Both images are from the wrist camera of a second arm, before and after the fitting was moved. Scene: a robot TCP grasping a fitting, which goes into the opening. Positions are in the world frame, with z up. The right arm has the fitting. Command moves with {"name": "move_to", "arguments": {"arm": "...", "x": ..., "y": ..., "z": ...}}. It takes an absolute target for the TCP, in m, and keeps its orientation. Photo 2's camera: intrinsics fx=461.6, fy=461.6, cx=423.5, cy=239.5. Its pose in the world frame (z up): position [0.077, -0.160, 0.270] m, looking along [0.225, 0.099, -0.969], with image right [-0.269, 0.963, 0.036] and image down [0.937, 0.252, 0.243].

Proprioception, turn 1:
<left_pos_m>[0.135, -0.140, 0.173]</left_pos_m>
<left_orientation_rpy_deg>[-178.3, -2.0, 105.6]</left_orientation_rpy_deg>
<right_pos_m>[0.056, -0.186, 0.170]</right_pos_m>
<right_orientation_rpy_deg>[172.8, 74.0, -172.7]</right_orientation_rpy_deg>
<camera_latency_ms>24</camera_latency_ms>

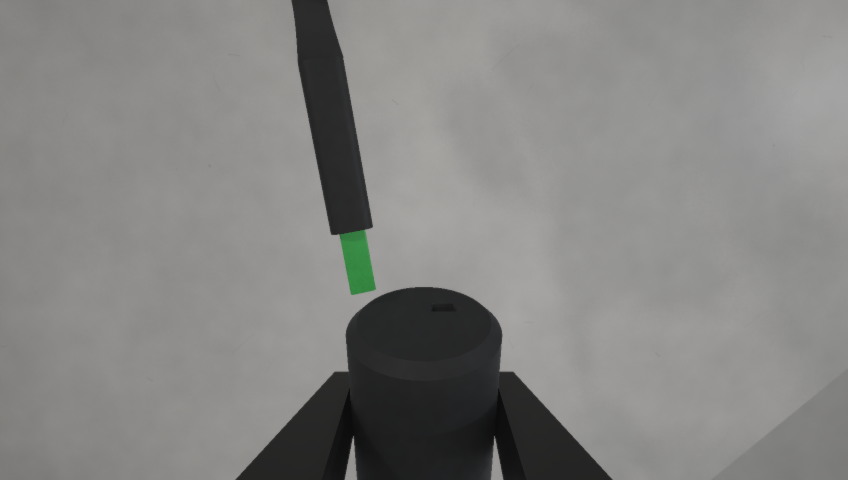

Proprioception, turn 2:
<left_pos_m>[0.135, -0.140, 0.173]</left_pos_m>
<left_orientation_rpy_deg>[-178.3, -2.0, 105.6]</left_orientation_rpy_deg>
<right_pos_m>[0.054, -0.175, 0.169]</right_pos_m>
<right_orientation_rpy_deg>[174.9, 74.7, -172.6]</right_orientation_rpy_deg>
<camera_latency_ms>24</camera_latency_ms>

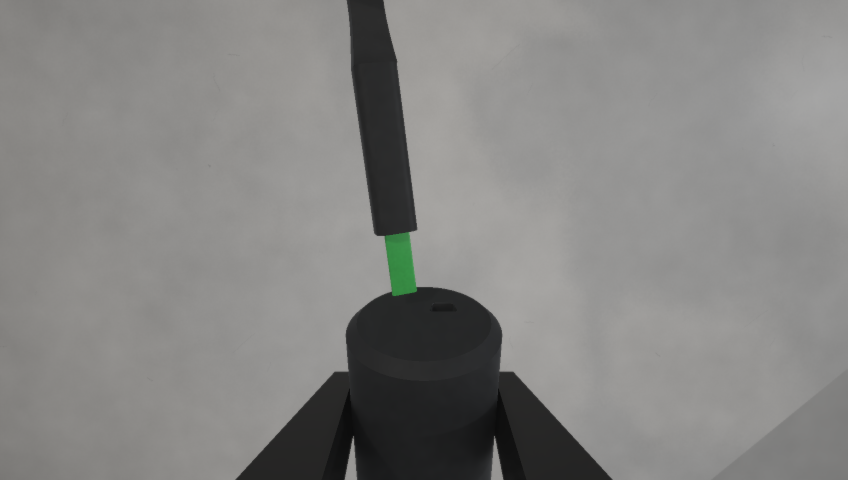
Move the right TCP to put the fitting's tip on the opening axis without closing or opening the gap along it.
{"name": "move_to", "arguments": {"arm": "right", "x": 0.052, "y": -0.167, "z": 0.169}}
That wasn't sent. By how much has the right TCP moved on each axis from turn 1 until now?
[-0.002, 0.011, -0.001]
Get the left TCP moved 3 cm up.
{"name": "move_to", "arguments": {"arm": "left", "x": 0.135, "y": -0.140, "z": 0.203}}
